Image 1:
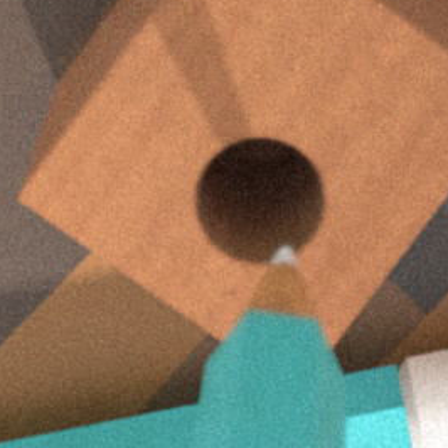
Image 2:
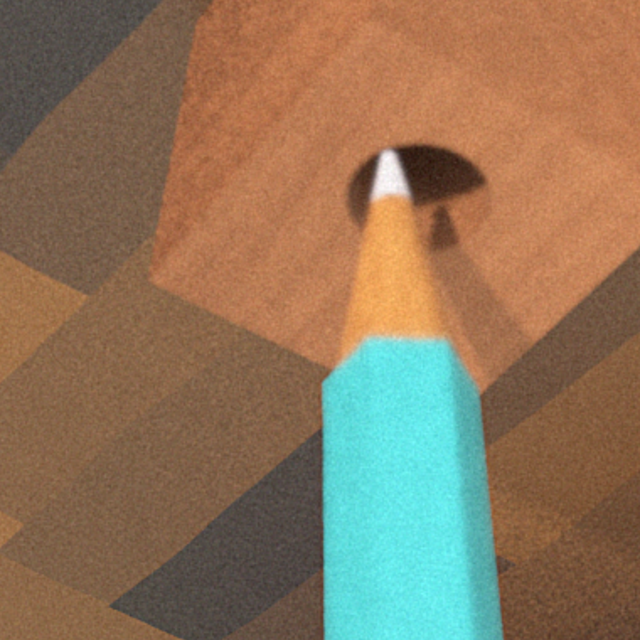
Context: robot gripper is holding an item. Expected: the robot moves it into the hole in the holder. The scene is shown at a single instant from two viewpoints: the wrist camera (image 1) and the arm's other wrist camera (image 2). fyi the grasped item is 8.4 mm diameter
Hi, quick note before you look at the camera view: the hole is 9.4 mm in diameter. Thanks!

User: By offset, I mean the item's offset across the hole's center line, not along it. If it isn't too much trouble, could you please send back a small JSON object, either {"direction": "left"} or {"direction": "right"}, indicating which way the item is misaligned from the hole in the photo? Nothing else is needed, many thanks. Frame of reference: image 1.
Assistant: {"direction": "right"}
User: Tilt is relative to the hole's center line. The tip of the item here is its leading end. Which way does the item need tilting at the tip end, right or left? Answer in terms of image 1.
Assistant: Left
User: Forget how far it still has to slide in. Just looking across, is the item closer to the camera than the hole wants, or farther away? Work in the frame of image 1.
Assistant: farther away
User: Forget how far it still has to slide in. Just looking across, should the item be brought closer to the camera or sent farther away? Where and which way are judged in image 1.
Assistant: closer
